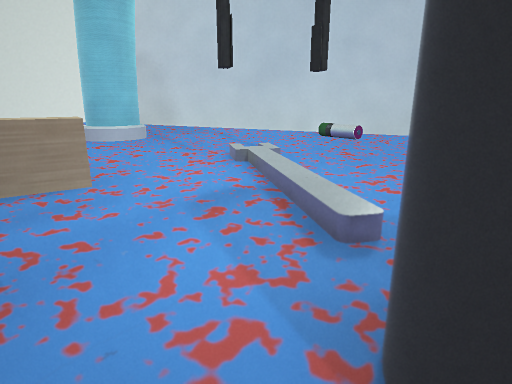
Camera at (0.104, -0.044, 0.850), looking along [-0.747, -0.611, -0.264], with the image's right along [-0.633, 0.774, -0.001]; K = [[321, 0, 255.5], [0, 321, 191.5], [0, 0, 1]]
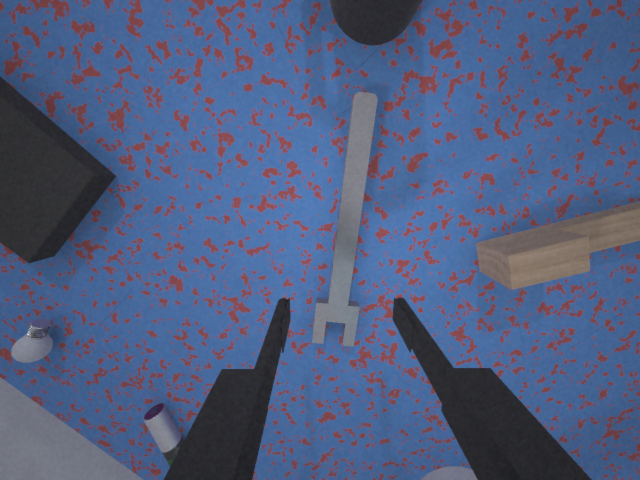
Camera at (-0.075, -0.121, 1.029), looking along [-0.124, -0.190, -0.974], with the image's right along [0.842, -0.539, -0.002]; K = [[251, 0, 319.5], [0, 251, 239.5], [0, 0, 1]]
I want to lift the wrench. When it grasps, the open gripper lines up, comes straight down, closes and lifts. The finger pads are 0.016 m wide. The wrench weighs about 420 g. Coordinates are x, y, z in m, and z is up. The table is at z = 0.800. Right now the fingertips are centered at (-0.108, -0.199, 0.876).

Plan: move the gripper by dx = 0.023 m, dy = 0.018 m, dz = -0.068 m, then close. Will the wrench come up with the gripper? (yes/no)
yes

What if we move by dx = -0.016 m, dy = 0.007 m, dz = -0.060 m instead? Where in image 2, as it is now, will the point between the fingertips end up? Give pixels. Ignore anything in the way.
(317, 279)

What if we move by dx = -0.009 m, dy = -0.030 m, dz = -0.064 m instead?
(344, 303)

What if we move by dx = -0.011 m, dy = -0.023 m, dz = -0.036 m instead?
(340, 315)

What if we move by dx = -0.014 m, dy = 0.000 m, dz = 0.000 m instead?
(324, 318)
